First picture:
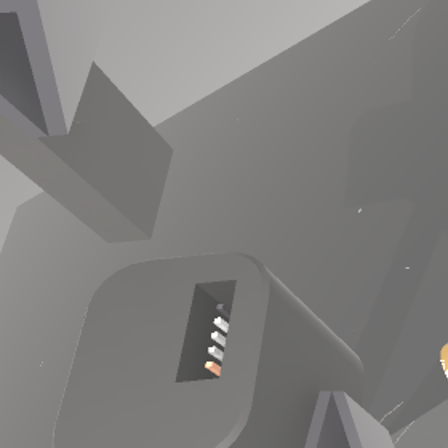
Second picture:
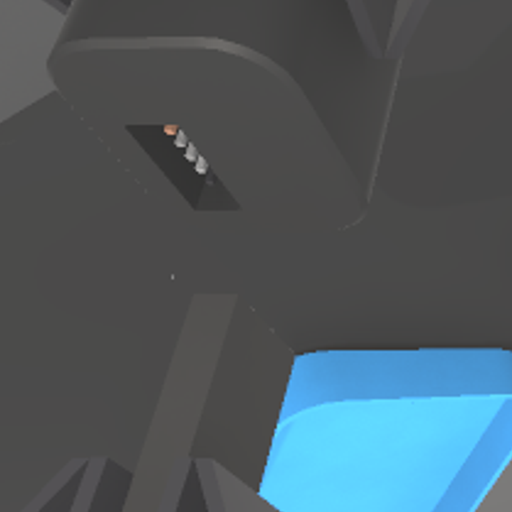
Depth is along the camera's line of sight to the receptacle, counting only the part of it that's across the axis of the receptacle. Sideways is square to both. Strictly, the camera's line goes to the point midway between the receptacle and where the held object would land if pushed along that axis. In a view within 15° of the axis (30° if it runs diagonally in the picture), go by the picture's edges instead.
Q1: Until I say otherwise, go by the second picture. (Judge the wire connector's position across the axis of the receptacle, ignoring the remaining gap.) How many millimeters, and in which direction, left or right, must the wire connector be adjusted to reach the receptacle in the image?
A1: 9 mm, left

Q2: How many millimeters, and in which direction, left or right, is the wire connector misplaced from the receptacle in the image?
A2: 9 mm, right

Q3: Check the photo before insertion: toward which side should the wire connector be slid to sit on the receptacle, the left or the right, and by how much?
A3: The left, 9 mm

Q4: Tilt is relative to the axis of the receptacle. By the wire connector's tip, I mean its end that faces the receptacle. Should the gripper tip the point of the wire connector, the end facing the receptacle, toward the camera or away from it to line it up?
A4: Away from it

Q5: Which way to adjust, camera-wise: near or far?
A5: Near.

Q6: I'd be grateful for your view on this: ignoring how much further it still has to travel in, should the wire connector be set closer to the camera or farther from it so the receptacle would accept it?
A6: closer
